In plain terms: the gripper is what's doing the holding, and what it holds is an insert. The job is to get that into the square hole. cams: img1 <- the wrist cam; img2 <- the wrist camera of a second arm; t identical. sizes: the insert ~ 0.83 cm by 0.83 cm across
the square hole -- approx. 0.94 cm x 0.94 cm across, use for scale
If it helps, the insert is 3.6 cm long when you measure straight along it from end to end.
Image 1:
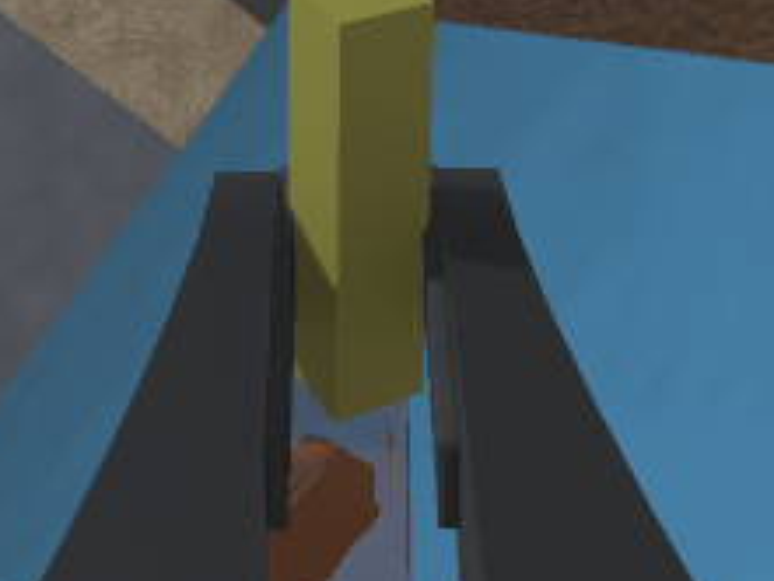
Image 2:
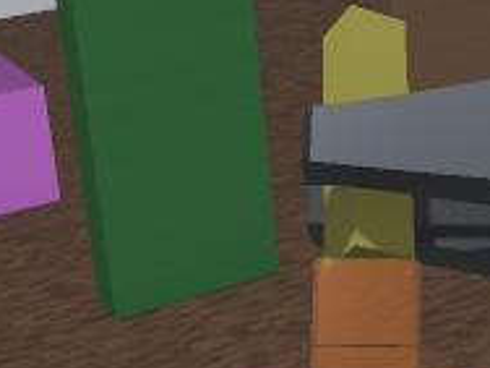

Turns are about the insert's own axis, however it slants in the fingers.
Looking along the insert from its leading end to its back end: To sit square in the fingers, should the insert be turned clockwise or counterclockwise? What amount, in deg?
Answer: 29° counterclockwise
